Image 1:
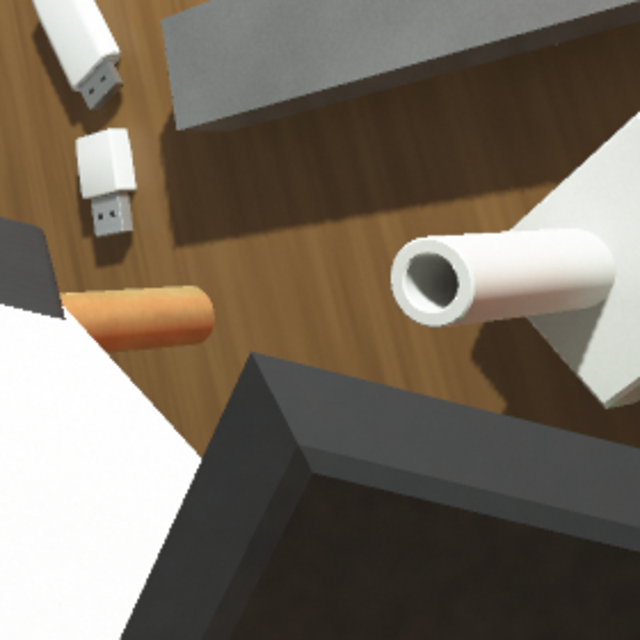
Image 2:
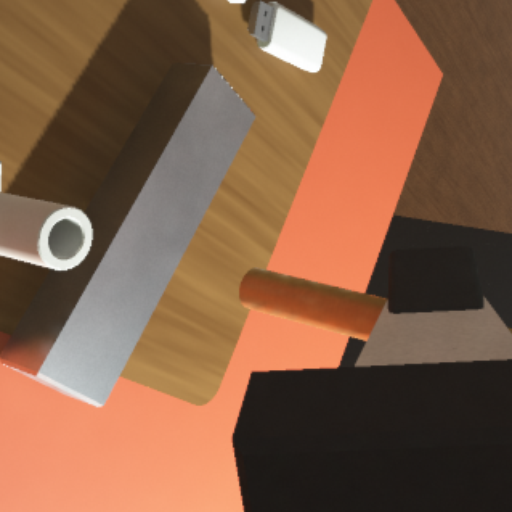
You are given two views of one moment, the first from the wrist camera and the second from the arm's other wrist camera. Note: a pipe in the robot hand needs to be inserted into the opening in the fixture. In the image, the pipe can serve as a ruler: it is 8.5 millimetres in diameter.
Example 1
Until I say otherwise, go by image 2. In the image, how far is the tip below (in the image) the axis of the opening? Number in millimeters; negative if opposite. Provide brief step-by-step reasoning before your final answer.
Tip at (253, 288), opening at (66, 238)
Gap along the axis ≈ 62.0 mm
Pushed straight in, it lands at (58, 242)
Its miss has a component of 5.8 px down in the image
Scale that way ≈ 4.14 px/mm
Offset = 5.8 / 4.14 = 1.4 mm
So: 1.4
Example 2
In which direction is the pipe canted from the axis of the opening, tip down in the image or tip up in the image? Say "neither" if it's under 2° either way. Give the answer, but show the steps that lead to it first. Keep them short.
Tip at (253, 288)
20 mm back along its center line: (332, 308)
If it were straight, that would be at (332, 306)
The difference has a component of 1.7 px down in the image
At about 5.27 px/mm, that's 1.7 / 5.27 = 0.3 mm
Its back end leans asin(0.3 / 20) = 1° that way, so its tip points up in the image
So: neither
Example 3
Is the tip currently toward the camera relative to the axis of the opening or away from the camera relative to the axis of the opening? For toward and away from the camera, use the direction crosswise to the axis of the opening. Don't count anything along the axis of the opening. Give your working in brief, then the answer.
Image 2: tip at (253, 288), opening at (66, 238)
Image 1: tip at (191, 315), opening at (429, 282)
Let g be the gap along the axis, d the offset away from image 2's camera, and s the offset downward in image 2
s ≈ 1.4 mm
In image 2 it looks 37.0 mm out along the axis: 0.62 g + 0.78 d = 37.0
In image 1 it looks 1.4 mm across the axis (down is positive): -0.95 d - 0.33 s = 1.4
Solving: g = 62.1 mm, d = -2.0 mm
So: toward
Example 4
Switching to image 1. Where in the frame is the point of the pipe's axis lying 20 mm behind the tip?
(89, 323)
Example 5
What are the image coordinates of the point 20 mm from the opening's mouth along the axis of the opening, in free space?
(358, 289)
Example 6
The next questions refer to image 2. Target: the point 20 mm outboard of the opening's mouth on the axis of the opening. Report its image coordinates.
(122, 251)
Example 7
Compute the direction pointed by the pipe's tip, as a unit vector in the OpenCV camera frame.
[-0.85, -0.15, 0.51]
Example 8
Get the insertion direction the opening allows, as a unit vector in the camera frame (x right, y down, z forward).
[-0.85, -0.13, 0.52]
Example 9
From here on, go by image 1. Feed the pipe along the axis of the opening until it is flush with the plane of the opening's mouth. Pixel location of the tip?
(441, 289)
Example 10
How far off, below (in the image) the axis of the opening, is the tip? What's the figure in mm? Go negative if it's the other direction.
1.4
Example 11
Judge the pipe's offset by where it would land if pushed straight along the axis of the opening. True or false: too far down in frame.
True
